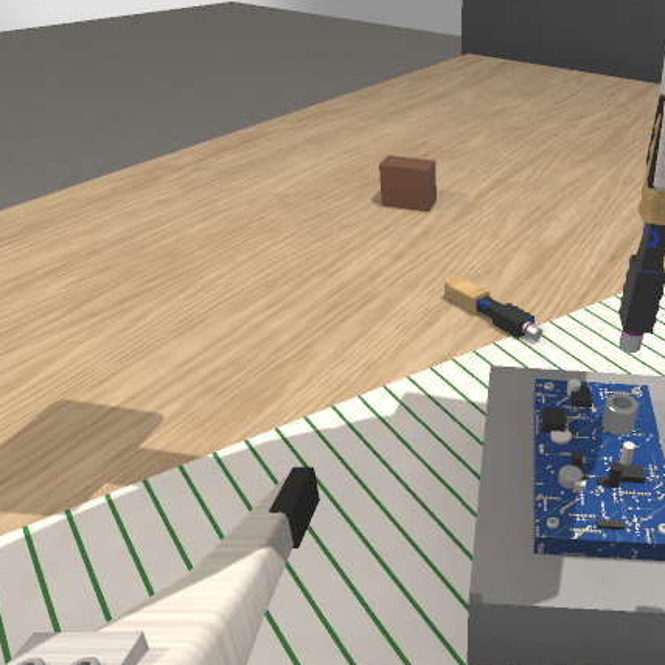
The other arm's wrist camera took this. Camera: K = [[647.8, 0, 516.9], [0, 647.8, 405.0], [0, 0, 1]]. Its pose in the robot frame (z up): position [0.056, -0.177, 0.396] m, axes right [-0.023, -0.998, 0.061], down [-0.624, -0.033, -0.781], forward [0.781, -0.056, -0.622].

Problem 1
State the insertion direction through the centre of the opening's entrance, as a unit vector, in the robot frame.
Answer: [0.00, 0.00, -1.00]
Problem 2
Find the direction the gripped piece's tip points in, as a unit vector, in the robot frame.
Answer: [-0.03, 0.03, -1.00]
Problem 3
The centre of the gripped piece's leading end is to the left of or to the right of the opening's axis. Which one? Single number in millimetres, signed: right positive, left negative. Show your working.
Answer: Tip at x=629, y=347, opening at x=622, y=402
Gap along the axis ≈ 27.0 mm
Pushed straight in, it lands at x=616, y=409
Its miss has a component of 4.1 px left
Scale that way ≈ 2.78 px/mm
Offset = 4.1 / 2.78 = 1.5 mm
=> -1.5
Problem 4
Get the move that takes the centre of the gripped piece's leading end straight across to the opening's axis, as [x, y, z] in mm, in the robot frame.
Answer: [4.3, -2.7, 0.0]
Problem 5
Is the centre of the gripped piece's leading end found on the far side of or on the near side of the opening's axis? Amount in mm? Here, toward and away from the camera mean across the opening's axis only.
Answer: 4.8 mm to the near side
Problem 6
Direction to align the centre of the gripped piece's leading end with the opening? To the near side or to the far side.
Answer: Far side
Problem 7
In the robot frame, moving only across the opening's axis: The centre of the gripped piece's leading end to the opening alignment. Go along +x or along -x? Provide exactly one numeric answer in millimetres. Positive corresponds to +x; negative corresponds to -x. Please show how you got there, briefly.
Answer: Move right ≈ 1.5 mm, along [-0.27, -0.96, 0.00]
Move to the far side ≈ 4.8 mm, along [0.96, -0.27, 0.00]
x: 1.5 × -0.27 + 4.8 × 0.96 = 4.2 mm
=> 4.2
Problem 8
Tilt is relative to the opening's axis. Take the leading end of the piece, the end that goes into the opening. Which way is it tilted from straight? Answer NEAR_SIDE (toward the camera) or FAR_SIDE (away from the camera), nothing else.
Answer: NEAR_SIDE
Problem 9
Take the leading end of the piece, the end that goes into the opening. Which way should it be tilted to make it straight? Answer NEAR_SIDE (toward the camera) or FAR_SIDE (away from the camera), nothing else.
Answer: FAR_SIDE
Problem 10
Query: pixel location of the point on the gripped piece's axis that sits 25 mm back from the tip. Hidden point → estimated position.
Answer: x=645, y=279
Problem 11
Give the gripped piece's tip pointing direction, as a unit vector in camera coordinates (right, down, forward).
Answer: [-0.09, 0.80, 0.60]
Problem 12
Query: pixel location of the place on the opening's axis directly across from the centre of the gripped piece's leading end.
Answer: x=635, y=340
